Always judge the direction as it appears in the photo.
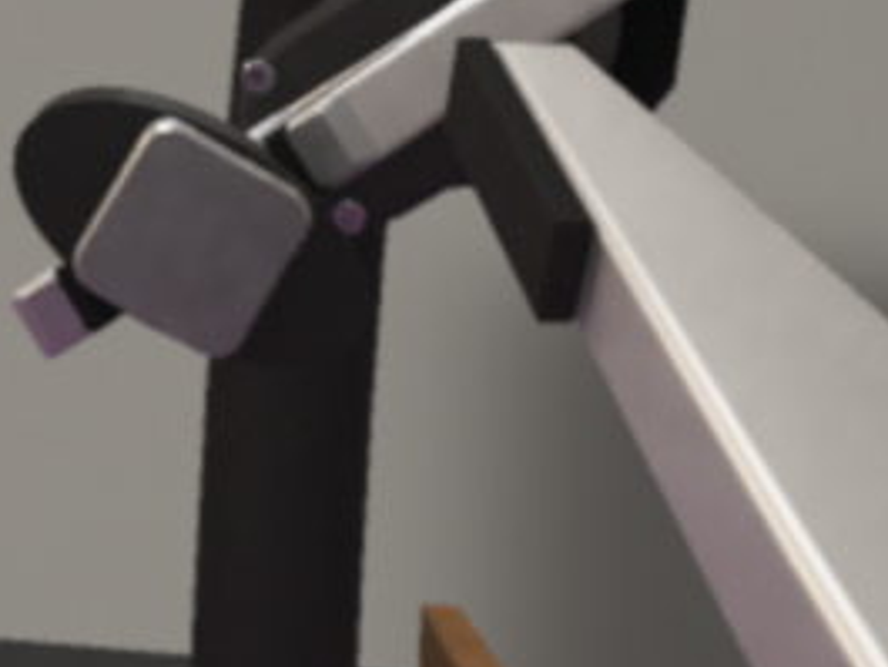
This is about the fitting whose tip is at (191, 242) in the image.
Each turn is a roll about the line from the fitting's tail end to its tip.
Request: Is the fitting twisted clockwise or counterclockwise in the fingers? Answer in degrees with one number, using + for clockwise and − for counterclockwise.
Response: -25
